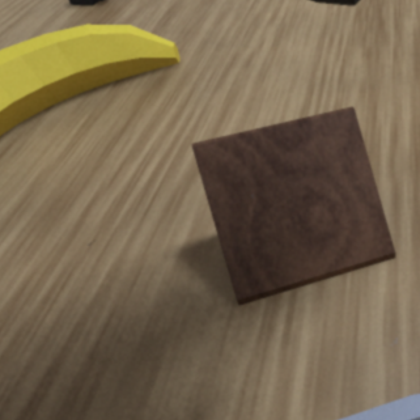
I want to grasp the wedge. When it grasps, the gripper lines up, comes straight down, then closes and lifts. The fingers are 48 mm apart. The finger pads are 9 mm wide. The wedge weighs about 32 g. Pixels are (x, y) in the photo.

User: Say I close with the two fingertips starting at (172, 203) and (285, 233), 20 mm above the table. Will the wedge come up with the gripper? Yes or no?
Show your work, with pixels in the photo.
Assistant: Way in: clear.
The fingers overlap it by 17 mm from their tips.
They meet a corner or a slope.
That's too steep for friction to hold.
Answer: No
